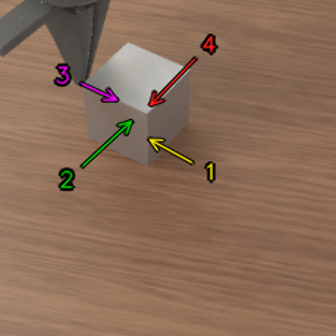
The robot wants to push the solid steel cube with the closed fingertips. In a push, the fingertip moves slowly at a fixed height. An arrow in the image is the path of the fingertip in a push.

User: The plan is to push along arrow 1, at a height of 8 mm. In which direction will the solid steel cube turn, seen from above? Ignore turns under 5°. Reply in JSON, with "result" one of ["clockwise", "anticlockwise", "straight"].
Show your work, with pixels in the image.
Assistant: The push goes from (192, 162) to (150, 139).
In the image, it goes mostly left.
The center of mass is at (138, 103). Projected to the push's height, it's at (138, 119).
The push's line passes below the center of mass.
Pushing left, below the center of mass, turns it clockwise.
Answer: {"result": "clockwise"}
